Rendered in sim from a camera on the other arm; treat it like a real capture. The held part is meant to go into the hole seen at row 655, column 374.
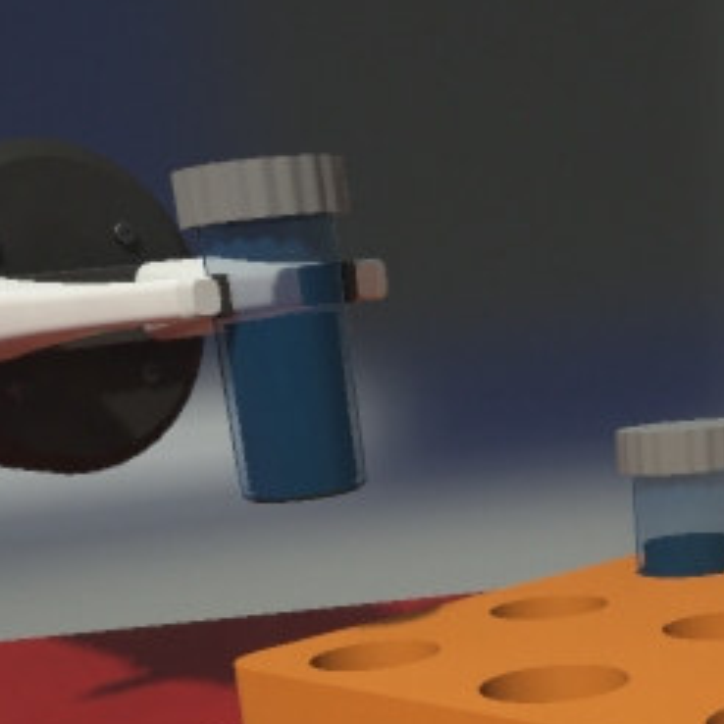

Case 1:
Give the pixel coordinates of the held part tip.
(305, 492)
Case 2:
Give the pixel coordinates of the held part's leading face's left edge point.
(247, 499)
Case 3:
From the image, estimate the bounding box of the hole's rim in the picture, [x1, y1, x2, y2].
[308, 640, 440, 671]
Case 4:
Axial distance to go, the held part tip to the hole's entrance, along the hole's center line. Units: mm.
30.4 mm
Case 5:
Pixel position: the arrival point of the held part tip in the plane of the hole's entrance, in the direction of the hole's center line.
(324, 644)
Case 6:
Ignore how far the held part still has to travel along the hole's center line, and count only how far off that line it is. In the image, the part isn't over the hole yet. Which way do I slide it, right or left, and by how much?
Right, 9.5 mm
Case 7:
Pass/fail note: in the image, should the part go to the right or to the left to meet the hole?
To the right
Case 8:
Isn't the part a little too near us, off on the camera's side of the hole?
No
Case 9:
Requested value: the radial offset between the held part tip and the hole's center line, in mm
18.1 mm
